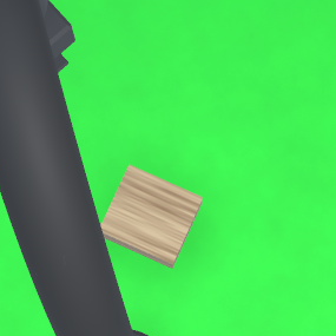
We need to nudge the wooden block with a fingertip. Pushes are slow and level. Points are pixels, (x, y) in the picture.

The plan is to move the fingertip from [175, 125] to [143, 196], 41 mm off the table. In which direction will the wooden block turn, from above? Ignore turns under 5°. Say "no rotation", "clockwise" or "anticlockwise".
anticlockwise

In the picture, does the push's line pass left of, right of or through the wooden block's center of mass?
Left of it

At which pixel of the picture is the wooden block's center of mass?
[151, 217]

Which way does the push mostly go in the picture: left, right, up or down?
down
